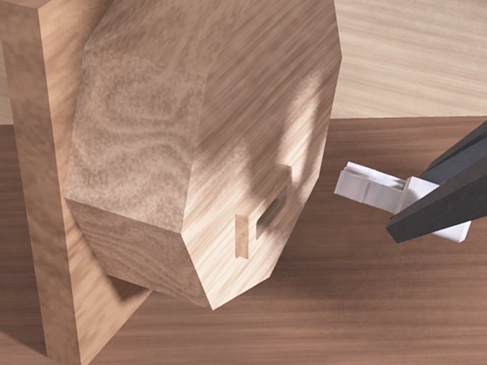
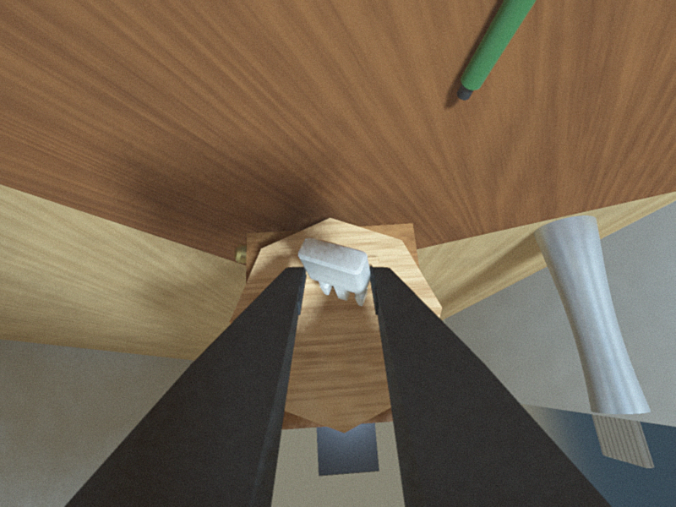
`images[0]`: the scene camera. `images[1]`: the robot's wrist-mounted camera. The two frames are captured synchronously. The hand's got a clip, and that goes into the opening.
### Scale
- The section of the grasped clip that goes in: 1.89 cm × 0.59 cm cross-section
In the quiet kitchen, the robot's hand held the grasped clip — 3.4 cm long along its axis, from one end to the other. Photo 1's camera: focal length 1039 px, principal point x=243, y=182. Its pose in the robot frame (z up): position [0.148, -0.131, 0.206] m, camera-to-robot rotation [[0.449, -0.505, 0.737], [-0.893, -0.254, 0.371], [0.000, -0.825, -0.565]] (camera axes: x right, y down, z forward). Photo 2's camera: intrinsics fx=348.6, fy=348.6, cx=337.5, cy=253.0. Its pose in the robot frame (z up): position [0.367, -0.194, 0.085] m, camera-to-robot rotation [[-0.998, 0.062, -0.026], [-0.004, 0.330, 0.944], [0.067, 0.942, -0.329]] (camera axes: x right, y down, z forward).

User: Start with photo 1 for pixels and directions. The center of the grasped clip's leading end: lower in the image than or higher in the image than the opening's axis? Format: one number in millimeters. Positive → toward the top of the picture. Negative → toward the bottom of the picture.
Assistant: 14.2
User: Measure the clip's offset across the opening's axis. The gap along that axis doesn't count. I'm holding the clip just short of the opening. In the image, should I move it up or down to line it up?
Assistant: down
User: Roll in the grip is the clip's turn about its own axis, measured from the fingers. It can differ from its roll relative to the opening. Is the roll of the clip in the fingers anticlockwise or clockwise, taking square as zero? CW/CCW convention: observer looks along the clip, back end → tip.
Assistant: Clockwise
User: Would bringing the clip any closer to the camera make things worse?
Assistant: Yes
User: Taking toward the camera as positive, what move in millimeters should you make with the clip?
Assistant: -4.9 mm
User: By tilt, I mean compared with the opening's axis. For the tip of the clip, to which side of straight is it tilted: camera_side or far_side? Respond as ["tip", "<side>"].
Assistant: ["tip", "camera_side"]
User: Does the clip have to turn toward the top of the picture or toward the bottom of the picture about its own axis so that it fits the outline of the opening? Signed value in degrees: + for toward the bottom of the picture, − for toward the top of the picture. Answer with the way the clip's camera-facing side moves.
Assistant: 25
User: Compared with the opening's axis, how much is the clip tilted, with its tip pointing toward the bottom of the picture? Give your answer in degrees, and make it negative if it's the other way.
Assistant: -3
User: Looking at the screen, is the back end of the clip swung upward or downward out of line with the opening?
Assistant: downward
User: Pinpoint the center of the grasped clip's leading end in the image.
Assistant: x=341, y=176
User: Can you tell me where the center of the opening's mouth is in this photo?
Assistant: x=271, y=212
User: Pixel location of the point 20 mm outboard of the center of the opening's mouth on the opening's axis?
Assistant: x=340, y=232
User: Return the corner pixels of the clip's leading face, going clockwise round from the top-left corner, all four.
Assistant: x=348, y=161, x=342, y=182, x=334, y=193, x=341, y=171
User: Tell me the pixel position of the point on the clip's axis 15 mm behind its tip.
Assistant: x=396, y=195
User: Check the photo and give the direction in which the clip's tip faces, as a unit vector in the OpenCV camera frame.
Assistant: [-0.93, -0.32, 0.15]
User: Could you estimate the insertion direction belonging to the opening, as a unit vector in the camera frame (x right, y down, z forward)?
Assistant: [-0.89, -0.25, 0.37]
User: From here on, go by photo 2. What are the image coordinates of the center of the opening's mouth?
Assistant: x=352, y=271
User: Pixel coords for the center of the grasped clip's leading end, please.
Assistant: x=345, y=293
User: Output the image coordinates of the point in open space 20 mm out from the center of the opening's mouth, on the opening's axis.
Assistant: x=354, y=258
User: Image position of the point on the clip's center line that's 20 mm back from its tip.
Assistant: x=338, y=272
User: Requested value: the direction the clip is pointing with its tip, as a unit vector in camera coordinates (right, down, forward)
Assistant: [0.15, 0.48, 0.86]
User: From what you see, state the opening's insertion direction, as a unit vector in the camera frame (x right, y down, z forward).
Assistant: [0.00, 0.33, 0.94]
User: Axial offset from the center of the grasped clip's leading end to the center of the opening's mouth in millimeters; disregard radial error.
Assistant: 17.8 mm
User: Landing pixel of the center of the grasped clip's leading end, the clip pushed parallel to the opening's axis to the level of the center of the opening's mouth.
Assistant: x=344, y=302
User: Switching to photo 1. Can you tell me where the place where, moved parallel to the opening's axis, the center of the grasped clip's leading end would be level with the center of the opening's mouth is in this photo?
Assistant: x=280, y=160
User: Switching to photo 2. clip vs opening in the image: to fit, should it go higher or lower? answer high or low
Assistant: high
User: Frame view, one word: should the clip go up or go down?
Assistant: up
